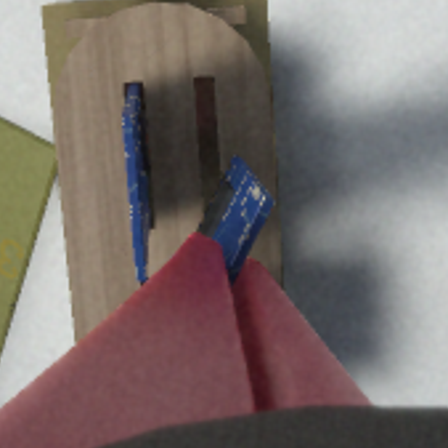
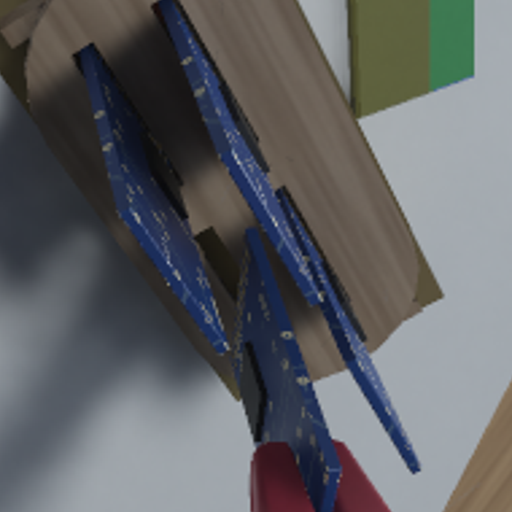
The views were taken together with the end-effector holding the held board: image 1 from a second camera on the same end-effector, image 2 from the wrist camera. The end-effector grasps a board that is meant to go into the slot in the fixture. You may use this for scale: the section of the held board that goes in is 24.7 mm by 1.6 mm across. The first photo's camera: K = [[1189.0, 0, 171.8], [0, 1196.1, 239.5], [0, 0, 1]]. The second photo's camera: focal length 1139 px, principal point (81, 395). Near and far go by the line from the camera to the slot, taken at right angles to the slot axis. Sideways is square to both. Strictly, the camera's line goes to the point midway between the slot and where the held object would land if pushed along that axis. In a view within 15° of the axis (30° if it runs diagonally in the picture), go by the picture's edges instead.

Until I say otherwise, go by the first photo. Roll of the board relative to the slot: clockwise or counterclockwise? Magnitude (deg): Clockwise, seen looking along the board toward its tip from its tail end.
31° clockwise
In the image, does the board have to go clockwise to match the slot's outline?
No.
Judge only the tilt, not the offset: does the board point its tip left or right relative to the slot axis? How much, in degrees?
2° left
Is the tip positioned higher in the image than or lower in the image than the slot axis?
Lower
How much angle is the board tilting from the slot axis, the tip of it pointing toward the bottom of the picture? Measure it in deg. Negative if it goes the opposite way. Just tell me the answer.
2
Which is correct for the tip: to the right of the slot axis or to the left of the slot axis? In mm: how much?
1 mm left
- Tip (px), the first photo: (205, 222)
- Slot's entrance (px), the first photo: (209, 151)
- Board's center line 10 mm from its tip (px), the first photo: (209, 233)
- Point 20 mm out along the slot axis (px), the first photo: (213, 170)
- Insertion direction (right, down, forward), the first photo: [-0.01, -0.23, 0.97]
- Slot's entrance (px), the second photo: (239, 289)
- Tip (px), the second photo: (242, 296)
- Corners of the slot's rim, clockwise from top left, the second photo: (191, 237), (211, 225), (283, 336), (264, 346)
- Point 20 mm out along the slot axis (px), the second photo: (267, 368)
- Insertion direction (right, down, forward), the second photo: [-0.11, -0.66, 0.75]
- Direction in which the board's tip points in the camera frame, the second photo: [-0.10, -0.69, 0.72]
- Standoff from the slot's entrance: 14 mm
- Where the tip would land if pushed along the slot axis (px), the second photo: (223, 242)
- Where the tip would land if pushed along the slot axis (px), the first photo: (202, 205)
